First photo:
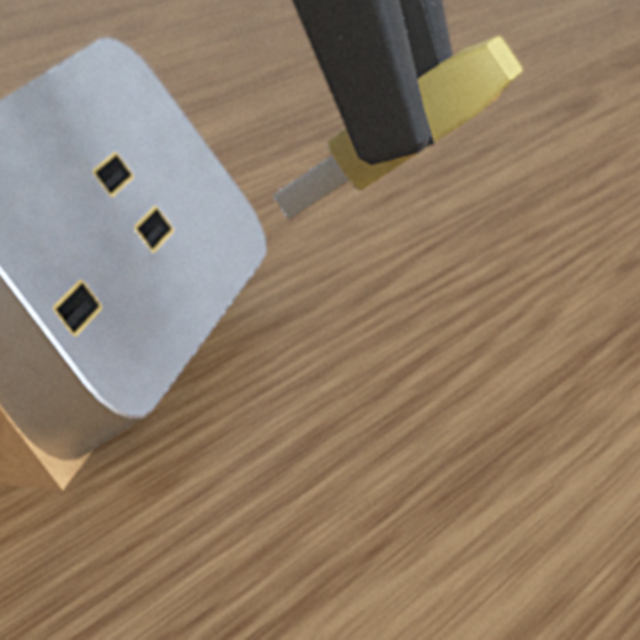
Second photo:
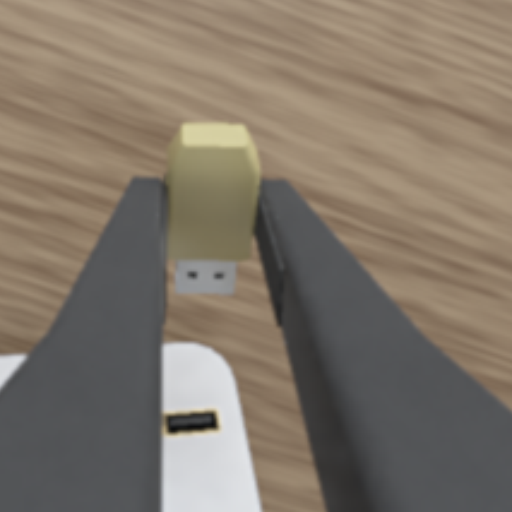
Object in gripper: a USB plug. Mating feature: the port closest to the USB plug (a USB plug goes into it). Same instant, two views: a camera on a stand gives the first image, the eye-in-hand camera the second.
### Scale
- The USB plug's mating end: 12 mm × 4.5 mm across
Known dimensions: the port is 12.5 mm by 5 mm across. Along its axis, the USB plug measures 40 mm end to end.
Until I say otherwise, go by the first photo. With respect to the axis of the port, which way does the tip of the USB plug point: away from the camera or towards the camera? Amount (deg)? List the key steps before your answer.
If it were straight, the USB plug would be seen about 69° from end-on
It's seen about 69° from end-on
Its rear end leans 69 - 69 = 0°
So: 0°
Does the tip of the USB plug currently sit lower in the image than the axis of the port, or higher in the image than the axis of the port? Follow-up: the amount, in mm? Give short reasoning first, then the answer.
Tip at (292, 200), port at (78, 307)
Gap along the axis ≈ 41.6 mm
Pushed straight in, it lands at (91, 334)
Its miss has a component of 29.4 px down in the image
Scale that way ≈ 6.2 px/mm
Offset = 29.4 / 6.2 = 4.7 mm
So: Lower, 4.7 mm
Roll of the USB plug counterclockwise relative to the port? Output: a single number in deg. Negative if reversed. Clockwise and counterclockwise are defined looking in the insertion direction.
-6
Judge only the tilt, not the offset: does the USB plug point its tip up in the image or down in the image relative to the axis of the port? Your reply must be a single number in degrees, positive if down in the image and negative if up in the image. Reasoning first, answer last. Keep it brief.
Tip at (292, 200)
30 mm back along its center line: (450, 93)
If it were straight, that would be at (450, 93)
The difference has a component of 0.0 px down in the image
At about 6.83 px/mm, that's 0.0 / 6.83 = 0.0 mm
Its rear end leans asin(0.0 / 30) = 0° that way
So: 0
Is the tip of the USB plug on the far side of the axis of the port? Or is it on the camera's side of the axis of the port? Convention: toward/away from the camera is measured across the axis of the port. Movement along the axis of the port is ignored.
Camera's side
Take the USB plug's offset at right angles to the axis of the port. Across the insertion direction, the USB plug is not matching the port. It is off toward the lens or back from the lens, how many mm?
Toward the lens, 1.1 mm.
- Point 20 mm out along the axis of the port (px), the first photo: (170, 244)
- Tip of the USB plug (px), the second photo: (204, 285)
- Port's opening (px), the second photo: (191, 422)
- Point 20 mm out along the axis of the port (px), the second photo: (195, 369)
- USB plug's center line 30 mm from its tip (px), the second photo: (211, 175)
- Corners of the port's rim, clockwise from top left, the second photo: (163, 413), (216, 409), (220, 430), (166, 435)
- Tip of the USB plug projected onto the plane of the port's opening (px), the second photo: (196, 402)
